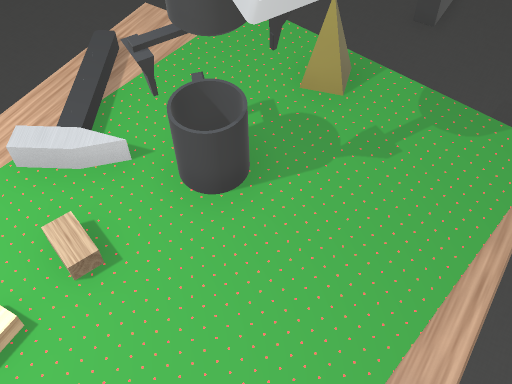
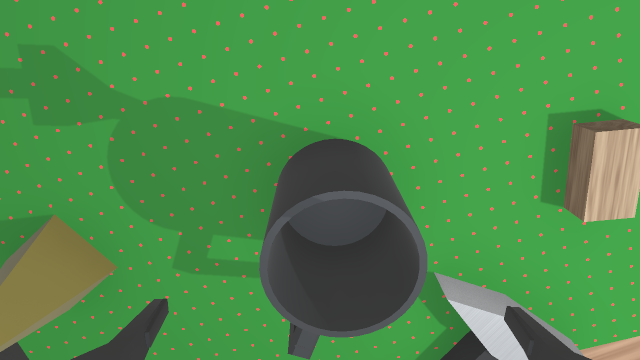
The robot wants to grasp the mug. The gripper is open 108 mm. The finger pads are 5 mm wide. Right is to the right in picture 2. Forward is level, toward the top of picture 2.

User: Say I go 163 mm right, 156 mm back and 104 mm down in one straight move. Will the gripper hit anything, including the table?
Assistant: No.
